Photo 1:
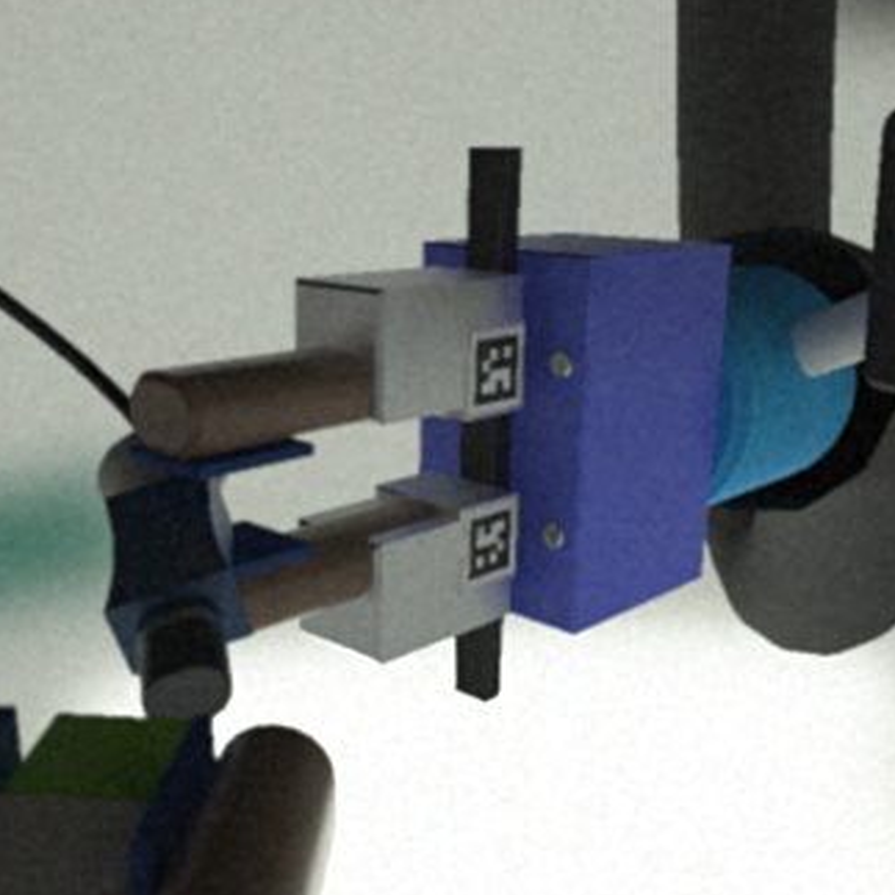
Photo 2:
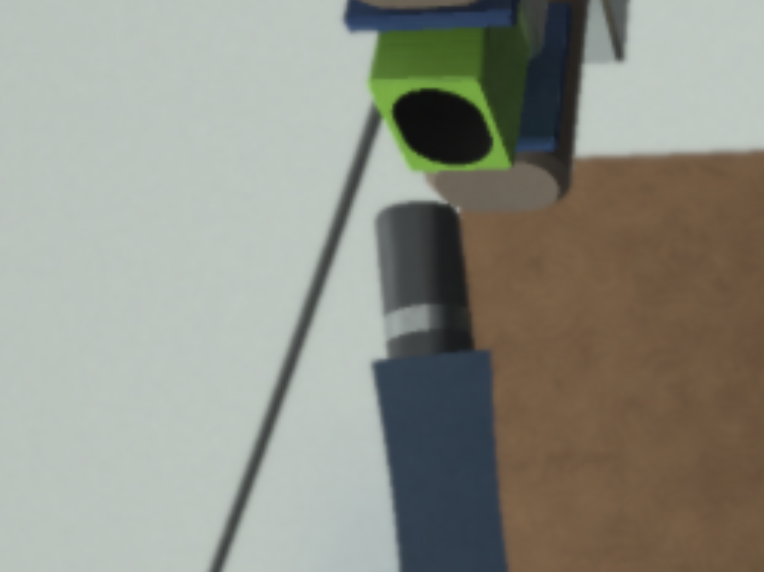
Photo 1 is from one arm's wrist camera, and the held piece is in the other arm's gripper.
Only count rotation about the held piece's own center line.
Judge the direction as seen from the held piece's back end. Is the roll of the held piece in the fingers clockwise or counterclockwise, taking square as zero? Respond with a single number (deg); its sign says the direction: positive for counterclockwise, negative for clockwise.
-18
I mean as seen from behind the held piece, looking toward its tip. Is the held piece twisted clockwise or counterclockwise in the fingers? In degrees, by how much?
Clockwise, 18 deg
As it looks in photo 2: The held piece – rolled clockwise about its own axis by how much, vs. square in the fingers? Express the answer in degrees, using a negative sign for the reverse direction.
18
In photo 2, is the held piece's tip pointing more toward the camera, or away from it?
Away
